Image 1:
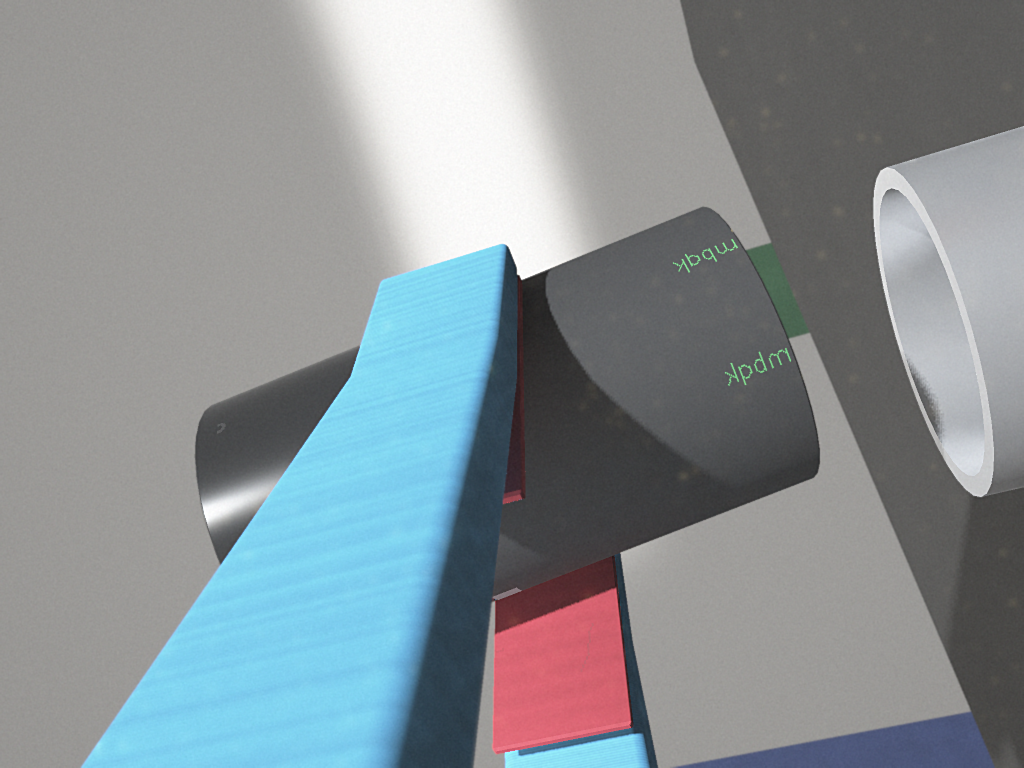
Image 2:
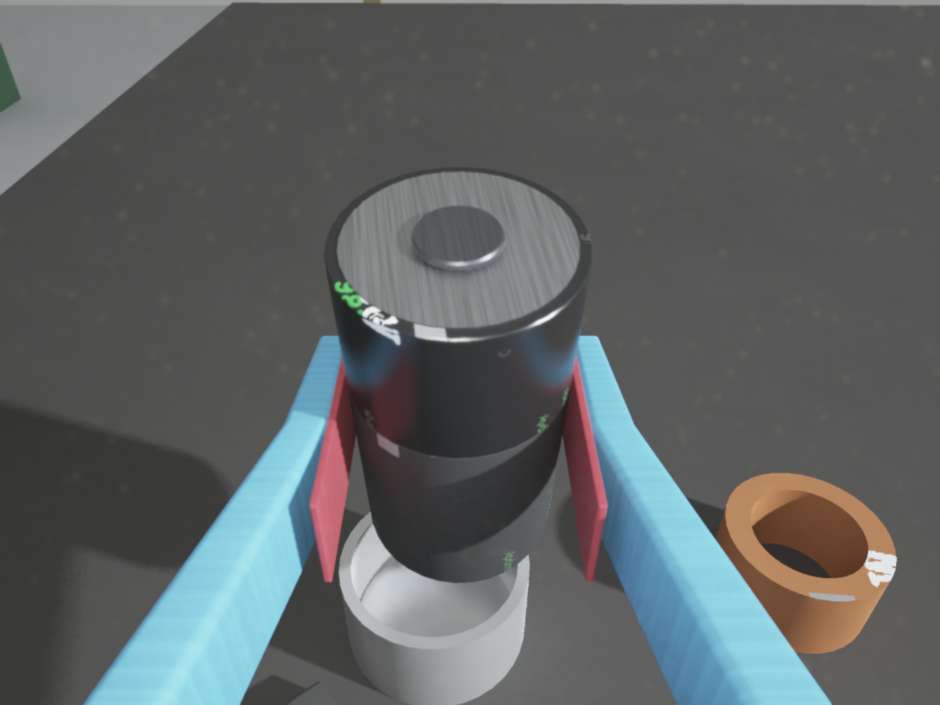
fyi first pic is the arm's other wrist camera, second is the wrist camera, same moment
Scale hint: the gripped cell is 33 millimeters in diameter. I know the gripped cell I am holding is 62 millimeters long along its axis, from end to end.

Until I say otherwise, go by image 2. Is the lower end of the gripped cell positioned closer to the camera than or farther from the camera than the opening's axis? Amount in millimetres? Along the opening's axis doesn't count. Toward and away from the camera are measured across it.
0.2 mm closer

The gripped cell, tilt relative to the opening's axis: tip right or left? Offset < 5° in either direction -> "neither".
neither

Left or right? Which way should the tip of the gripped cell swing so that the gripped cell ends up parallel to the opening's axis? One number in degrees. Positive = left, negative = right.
0

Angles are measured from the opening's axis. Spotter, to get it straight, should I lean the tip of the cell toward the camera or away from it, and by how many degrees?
Toward the camera, 11°
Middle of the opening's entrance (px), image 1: [926, 332]
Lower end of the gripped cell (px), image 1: [756, 341]
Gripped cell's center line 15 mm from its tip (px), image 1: [633, 390]
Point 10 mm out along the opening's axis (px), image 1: [837, 355]
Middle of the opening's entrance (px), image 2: [434, 561]
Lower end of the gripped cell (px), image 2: [459, 499]
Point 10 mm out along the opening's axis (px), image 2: [433, 528]
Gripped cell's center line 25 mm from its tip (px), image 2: [459, 417]
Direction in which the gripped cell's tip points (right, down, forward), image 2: [0.00, 0.67, 0.74]
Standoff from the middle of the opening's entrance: 18.4 mm
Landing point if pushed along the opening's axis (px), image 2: [459, 561]
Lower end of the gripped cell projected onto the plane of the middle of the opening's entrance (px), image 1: [923, 296]
